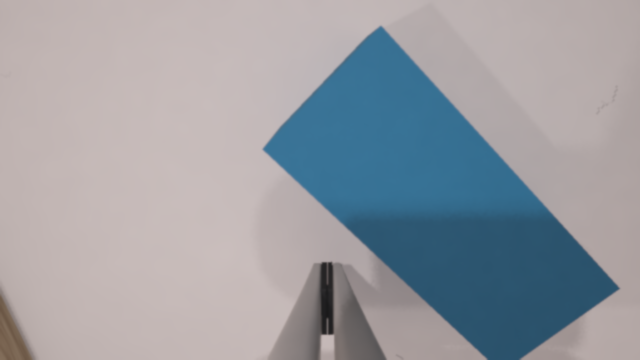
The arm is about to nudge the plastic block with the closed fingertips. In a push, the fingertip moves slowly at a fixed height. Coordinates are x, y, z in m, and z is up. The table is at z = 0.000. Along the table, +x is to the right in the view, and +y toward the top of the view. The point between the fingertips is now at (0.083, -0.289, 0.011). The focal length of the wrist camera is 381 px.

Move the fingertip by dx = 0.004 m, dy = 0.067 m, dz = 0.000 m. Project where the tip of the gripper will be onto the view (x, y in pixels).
(341, 96)

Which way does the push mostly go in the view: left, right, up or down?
up

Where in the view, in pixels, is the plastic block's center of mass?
(431, 199)

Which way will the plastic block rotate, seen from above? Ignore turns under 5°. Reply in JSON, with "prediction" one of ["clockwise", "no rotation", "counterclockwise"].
{"prediction": "clockwise"}
